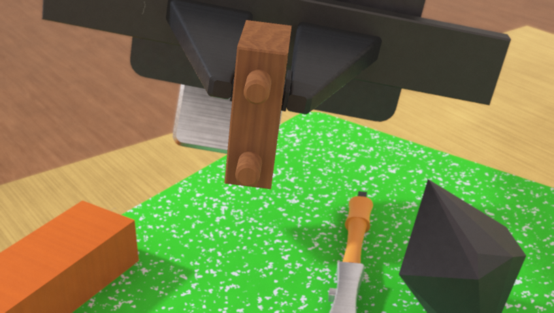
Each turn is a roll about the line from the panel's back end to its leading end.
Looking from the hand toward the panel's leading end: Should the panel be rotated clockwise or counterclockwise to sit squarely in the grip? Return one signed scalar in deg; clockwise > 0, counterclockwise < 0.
-4.0
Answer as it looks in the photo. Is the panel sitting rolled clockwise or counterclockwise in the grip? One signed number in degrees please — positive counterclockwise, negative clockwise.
4.0
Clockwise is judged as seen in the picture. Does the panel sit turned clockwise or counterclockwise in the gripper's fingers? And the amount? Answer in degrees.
4.0° counterclockwise
